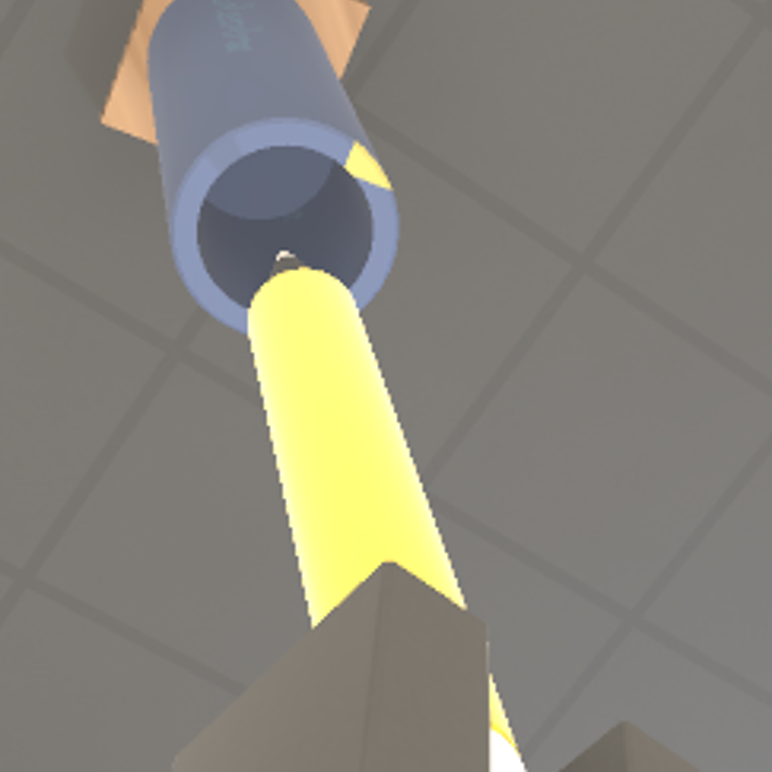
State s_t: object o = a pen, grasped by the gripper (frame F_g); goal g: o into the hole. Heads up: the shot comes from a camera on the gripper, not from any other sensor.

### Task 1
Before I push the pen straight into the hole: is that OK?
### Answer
Yes. It's lined up and straight, so guide it straight in.
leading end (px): (283, 255)
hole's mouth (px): (285, 232)
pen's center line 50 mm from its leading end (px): (343, 463)
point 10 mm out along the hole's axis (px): (295, 265)
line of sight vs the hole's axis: 18 deg
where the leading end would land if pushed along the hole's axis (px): (283, 254)
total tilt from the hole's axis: 0 deg
